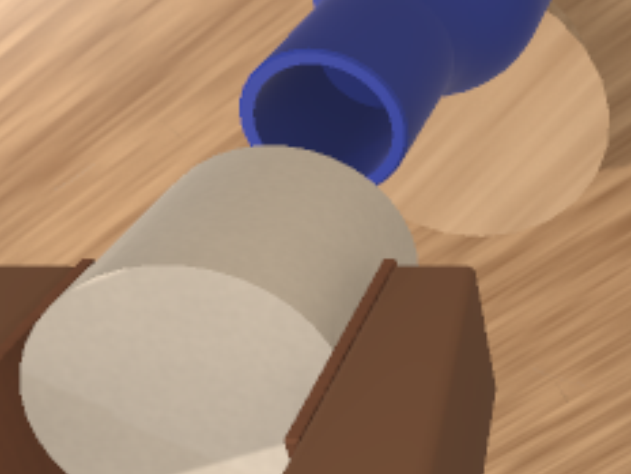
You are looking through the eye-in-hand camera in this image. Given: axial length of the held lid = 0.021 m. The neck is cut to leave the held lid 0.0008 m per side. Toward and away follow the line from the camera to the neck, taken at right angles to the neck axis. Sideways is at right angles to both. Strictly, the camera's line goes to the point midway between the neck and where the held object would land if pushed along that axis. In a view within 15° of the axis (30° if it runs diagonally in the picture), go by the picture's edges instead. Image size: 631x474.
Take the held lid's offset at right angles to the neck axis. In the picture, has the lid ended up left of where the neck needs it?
No
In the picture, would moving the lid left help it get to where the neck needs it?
Yes
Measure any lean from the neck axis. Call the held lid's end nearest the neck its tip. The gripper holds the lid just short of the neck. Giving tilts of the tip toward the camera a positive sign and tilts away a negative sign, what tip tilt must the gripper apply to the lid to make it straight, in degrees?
+6.0°
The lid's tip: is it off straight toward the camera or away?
Away, by 6.0°.
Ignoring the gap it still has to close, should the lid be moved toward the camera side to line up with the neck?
Yes
